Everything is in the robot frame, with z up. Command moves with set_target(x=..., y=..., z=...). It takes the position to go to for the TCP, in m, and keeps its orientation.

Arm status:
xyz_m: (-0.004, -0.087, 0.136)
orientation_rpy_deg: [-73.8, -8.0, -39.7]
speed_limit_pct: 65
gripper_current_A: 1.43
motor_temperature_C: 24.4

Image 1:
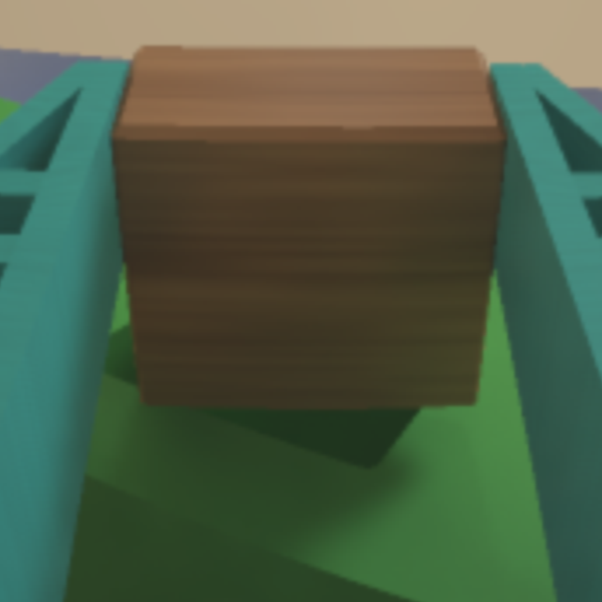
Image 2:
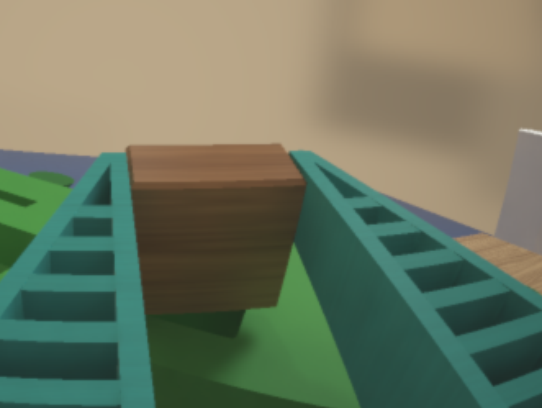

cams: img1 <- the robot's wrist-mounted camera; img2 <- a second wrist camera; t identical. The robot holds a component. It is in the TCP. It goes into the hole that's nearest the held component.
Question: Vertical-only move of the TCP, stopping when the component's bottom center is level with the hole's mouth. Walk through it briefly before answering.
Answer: Now at (-0.004, -0.087, 0.136)
Move by (0.000, 0.000, -0.004)
x: -0.004 + 0.000 = -0.004
y: -0.087 + 0.000 = -0.087
z: 0.136 - 0.004 = 0.132
=> set_target(x=-0.004, y=-0.087, z=0.132)
